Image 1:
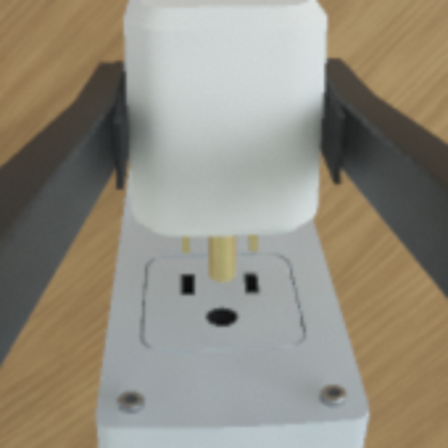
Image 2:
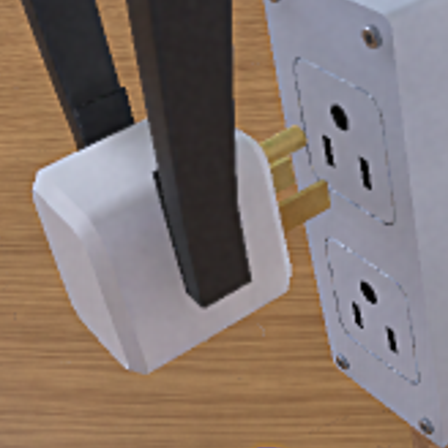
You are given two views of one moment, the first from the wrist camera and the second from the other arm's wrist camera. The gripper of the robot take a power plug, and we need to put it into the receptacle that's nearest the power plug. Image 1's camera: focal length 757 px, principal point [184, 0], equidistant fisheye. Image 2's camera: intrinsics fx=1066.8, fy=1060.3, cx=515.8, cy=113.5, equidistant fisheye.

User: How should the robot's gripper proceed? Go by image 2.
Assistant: It's lined up and straight, so push it straight in.
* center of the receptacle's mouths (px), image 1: [220, 298]
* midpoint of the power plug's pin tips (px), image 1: [220, 259]
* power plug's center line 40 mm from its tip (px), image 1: [221, 56]
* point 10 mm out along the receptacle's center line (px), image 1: [221, 256]
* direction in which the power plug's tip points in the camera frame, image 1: [0.01, 0.97, 0.24]
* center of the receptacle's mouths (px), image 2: [343, 141]
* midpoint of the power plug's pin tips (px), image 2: [305, 159]
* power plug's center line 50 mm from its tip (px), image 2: [90, 274]
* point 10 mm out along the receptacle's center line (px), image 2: [304, 162]
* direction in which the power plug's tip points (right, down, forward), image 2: [0.70, -0.40, 0.59]
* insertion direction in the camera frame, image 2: [0.70, -0.40, 0.59]
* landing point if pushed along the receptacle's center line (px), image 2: [343, 139]
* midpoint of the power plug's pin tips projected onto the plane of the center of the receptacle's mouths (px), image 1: [220, 300]
